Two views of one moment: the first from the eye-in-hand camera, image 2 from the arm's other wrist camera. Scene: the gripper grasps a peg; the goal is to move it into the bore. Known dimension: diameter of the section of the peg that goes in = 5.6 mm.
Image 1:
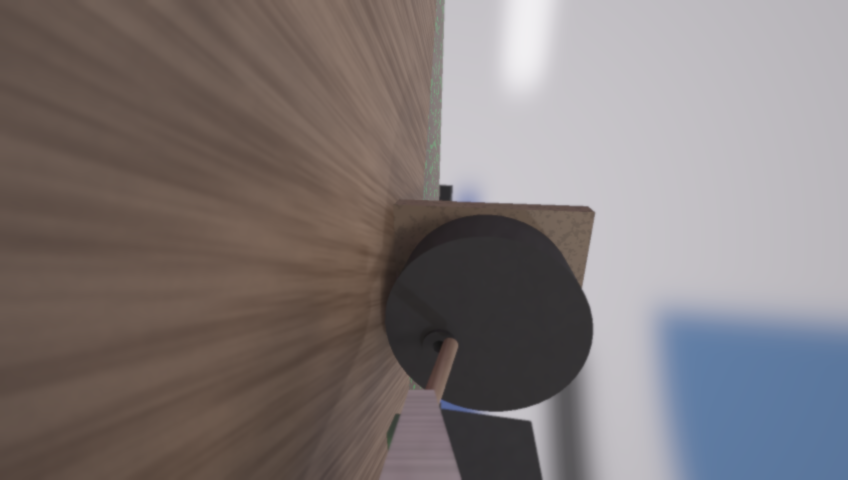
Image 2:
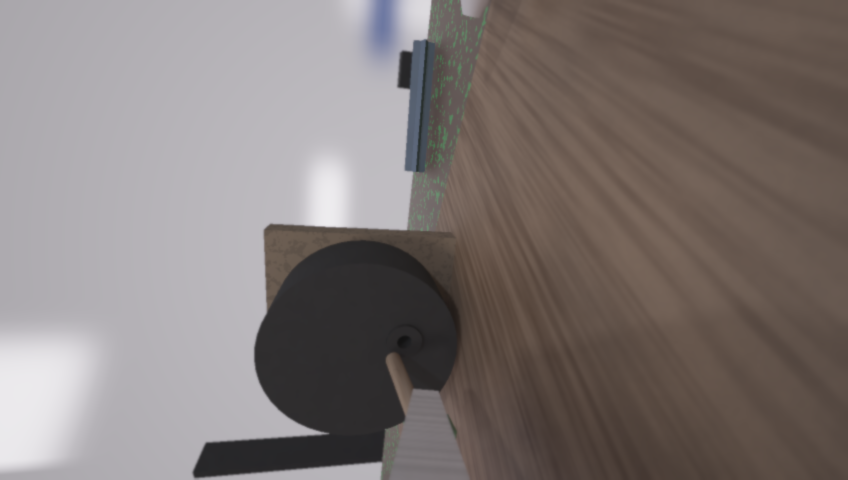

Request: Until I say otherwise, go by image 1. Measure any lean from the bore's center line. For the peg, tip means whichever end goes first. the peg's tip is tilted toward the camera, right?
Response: yes

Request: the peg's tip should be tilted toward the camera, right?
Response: no

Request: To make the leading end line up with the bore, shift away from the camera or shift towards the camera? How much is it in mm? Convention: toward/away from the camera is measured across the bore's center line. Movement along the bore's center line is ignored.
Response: 5 mm away

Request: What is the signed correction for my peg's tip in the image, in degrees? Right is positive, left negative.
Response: -7°

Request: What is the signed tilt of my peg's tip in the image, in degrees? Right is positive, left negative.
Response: 7°
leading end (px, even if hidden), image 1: (451, 343)
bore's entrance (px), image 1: (439, 346)
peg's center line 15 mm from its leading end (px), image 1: (440, 372)
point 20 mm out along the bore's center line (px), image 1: (432, 384)
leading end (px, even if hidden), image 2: (392, 358)
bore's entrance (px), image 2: (404, 342)
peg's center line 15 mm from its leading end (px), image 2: (402, 383)
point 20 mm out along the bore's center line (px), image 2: (411, 376)
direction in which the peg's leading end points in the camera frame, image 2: [-0.31, -0.23, 0.92]
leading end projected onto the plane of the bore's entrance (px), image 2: (391, 353)
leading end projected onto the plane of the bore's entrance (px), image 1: (451, 337)
